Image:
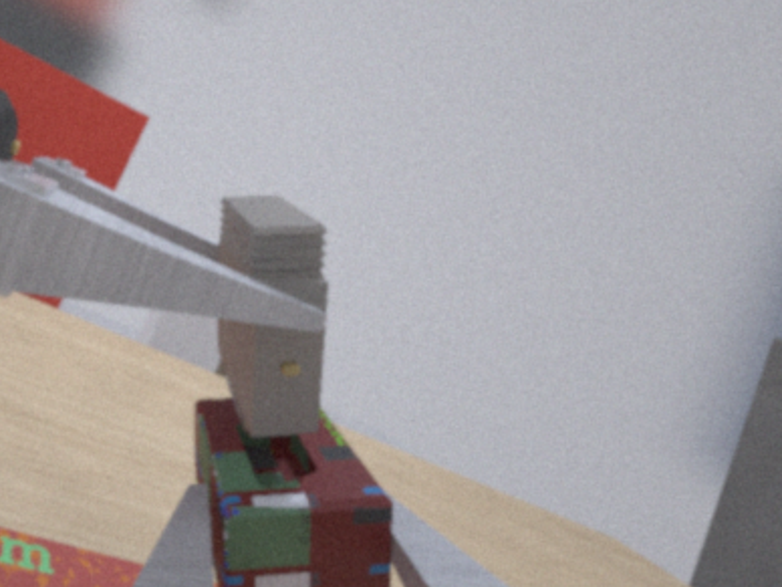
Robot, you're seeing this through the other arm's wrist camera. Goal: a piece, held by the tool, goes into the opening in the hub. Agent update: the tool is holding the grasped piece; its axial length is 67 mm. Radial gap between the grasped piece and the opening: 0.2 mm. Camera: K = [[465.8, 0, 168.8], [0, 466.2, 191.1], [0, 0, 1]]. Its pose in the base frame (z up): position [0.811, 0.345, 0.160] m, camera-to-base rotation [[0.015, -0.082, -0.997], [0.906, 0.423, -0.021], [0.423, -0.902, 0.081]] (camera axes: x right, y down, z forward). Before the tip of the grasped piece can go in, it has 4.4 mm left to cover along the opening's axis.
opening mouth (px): [276, 451]
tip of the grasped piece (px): [259, 402]
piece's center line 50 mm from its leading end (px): [265, 261]
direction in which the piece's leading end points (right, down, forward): [0.00, 0.98, 0.20]
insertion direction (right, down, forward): [0.01, 1.00, 0.08]
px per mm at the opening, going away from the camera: 2.1
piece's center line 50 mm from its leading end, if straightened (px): [260, 255]
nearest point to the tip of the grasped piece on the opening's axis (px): [276, 436]
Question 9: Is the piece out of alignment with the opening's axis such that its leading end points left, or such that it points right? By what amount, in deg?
left, 2°
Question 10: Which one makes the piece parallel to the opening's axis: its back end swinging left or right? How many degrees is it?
left, 2°
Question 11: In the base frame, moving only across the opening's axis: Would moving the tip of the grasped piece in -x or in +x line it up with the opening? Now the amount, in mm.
+x, 18.7 mm
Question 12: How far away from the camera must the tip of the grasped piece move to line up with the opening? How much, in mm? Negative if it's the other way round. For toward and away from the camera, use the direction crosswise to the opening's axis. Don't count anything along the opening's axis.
-18.2
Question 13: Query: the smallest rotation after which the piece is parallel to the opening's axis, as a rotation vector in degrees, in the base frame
[0, -7, -3]
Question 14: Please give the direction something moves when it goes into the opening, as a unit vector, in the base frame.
[-0.16, 0.43, -0.89]
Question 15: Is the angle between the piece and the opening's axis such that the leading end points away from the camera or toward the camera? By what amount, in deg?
away, 7°
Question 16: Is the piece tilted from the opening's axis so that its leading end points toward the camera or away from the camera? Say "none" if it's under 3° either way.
away
